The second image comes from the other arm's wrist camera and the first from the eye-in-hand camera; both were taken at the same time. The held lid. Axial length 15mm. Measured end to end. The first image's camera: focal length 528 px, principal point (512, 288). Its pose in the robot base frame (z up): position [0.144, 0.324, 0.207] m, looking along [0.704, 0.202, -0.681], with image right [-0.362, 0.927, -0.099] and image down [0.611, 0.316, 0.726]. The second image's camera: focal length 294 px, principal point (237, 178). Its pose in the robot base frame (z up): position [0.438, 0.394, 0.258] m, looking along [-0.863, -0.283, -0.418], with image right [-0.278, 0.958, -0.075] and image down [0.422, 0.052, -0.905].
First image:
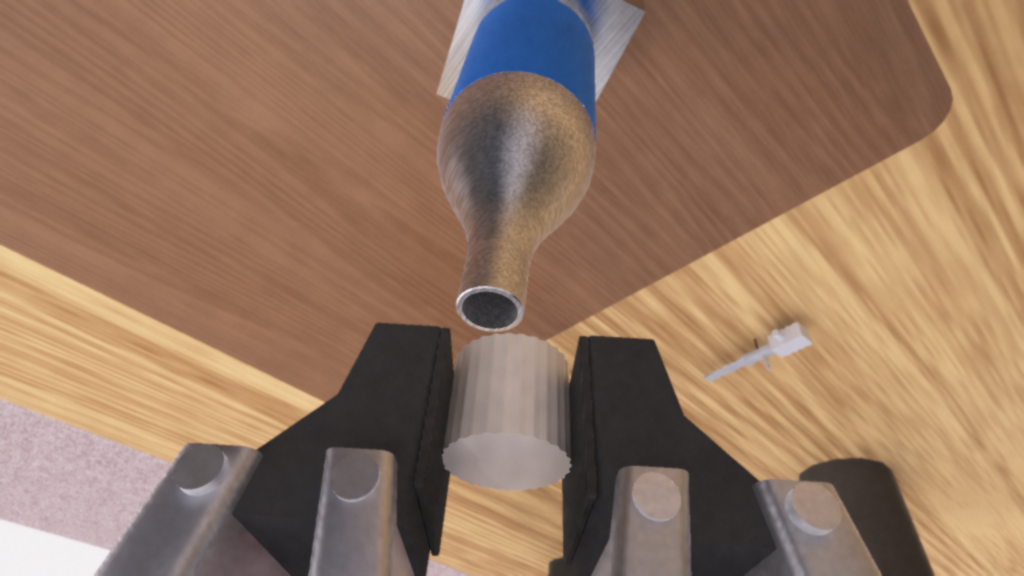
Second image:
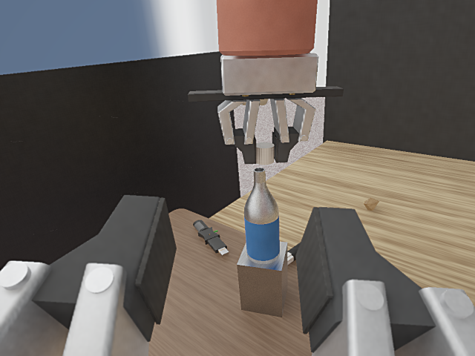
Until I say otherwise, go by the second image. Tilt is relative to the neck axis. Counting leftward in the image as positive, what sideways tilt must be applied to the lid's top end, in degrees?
3°
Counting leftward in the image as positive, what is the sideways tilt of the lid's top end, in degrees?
-3°
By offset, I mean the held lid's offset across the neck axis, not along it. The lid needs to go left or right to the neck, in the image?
Left
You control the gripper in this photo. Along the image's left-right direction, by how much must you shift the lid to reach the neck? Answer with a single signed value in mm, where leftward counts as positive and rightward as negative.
+4.6 mm
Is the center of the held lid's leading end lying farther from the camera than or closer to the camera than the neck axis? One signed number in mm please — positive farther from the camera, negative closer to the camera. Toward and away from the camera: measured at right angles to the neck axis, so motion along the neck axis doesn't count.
-1.9
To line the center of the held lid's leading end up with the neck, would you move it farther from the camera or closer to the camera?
Farther
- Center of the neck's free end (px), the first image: (489, 310)
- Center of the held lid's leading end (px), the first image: (511, 368)
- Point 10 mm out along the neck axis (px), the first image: (480, 364)
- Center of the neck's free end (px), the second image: (259, 169)
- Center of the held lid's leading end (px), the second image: (264, 161)
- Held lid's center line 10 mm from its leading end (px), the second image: (264, 150)
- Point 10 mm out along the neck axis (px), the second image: (258, 159)
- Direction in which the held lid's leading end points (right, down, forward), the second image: [0.03, 0.91, 0.42]
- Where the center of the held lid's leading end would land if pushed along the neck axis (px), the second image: (264, 170)
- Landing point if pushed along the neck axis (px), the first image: (517, 323)
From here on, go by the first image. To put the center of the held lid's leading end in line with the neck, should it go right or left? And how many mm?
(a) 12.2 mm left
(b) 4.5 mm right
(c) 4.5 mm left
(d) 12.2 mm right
c
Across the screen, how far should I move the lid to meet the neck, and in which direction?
4.5 mm to the left
